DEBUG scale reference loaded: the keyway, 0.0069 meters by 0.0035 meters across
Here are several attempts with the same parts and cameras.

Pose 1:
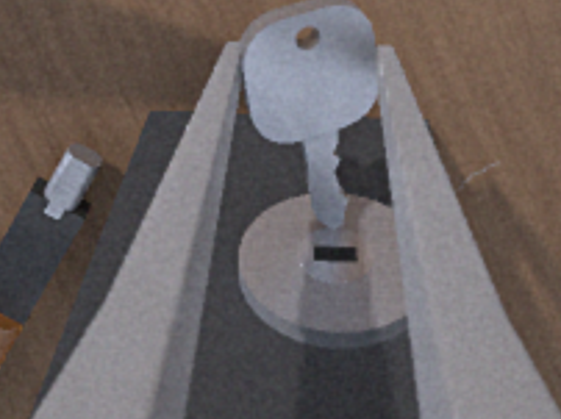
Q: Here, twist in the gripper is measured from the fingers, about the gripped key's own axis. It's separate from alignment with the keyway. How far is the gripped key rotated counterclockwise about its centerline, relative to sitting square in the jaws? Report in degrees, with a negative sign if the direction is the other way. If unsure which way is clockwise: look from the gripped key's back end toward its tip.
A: 19

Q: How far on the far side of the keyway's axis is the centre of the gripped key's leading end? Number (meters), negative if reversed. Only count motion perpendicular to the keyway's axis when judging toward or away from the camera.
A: 0.0071

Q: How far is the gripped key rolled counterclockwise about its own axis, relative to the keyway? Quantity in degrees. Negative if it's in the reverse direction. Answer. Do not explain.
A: 18

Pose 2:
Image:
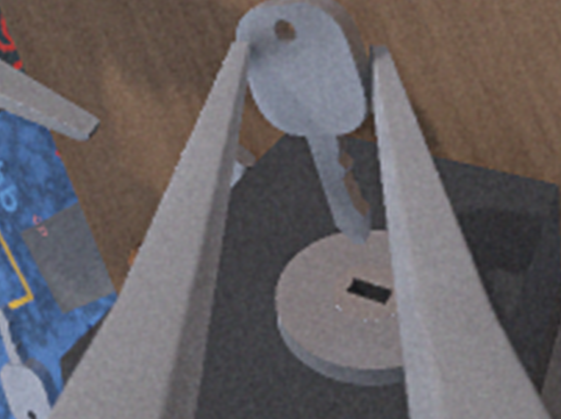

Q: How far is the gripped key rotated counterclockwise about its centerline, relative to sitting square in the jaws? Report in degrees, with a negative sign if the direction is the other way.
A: -32

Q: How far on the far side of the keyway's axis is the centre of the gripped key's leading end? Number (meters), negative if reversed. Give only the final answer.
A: -0.0015

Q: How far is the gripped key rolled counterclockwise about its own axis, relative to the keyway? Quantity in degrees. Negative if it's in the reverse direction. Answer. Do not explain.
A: -3

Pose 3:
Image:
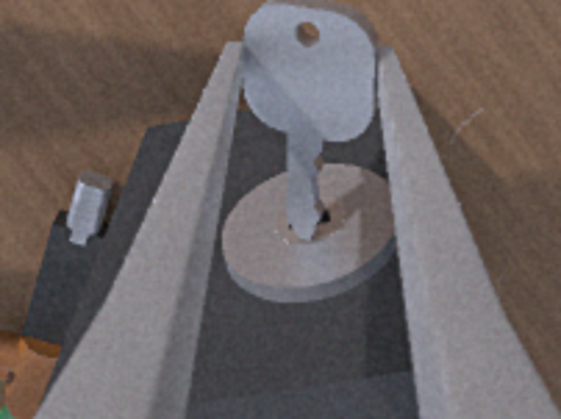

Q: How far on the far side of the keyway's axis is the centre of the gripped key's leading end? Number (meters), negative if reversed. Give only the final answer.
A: -0.0044

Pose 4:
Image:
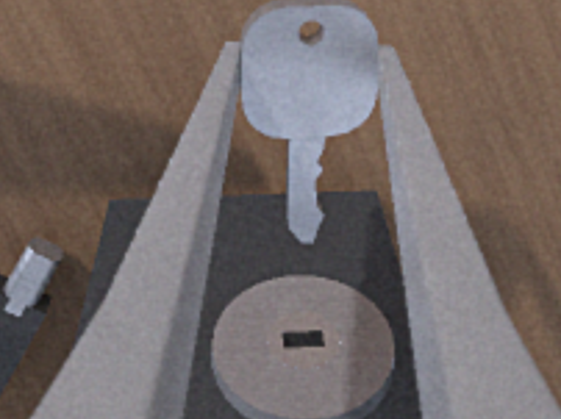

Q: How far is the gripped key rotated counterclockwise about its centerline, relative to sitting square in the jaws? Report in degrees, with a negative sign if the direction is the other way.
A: 10

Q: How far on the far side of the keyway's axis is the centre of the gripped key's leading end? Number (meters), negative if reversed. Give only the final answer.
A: -0.0025

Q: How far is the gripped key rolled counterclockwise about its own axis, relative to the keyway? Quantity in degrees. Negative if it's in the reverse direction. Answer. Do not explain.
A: 4

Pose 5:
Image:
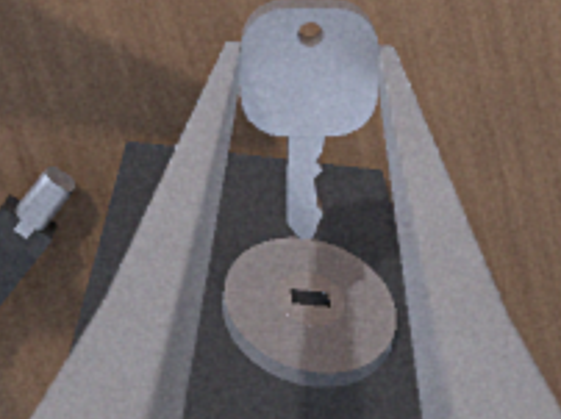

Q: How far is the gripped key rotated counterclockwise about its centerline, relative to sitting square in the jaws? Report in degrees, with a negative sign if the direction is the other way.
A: 4

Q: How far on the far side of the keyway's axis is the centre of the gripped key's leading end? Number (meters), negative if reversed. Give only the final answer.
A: -0.0077

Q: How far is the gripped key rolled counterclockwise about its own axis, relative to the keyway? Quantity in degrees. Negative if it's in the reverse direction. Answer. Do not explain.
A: -1

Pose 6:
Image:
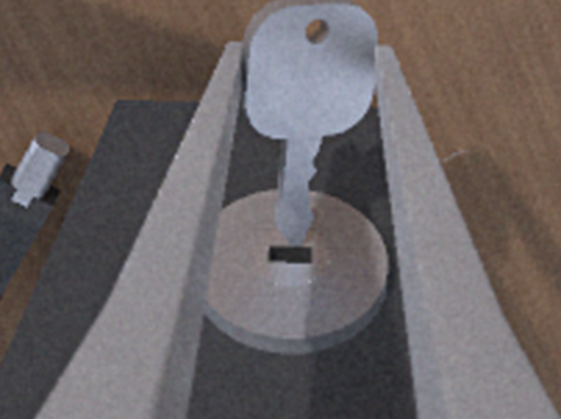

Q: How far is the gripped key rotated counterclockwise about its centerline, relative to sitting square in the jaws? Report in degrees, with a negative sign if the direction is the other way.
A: 21

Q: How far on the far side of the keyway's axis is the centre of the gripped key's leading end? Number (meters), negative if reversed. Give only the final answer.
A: 0.0026

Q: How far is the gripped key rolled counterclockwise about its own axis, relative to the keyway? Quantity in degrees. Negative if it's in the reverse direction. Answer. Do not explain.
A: 21

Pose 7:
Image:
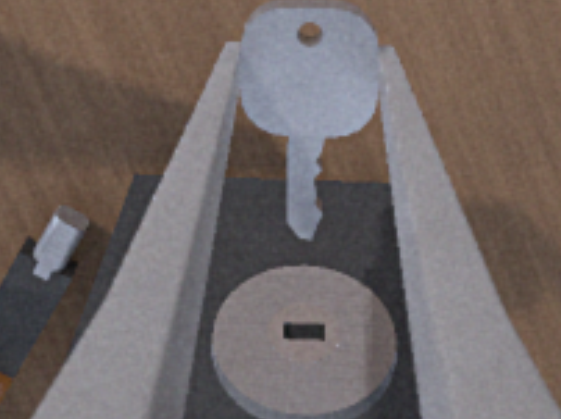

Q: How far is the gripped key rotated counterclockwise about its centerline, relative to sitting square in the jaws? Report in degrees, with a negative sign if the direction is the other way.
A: 0

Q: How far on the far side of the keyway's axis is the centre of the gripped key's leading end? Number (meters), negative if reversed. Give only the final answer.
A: 0.0000

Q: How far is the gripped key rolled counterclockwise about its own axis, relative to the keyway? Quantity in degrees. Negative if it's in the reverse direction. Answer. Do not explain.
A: 0

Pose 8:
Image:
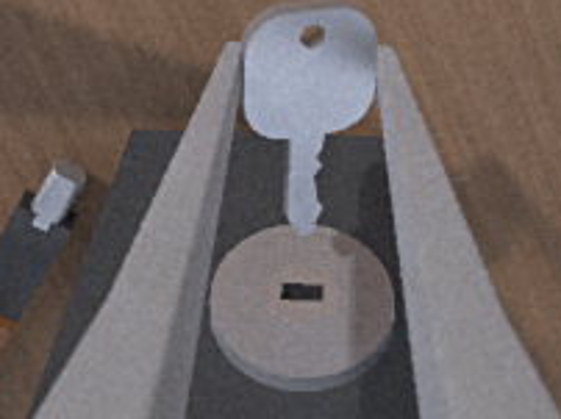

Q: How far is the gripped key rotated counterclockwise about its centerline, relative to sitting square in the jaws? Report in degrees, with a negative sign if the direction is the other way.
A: 18

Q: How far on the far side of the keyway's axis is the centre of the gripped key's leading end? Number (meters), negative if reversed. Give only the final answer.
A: 0.0021

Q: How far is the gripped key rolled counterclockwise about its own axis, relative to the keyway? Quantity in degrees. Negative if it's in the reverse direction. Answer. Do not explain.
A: 18
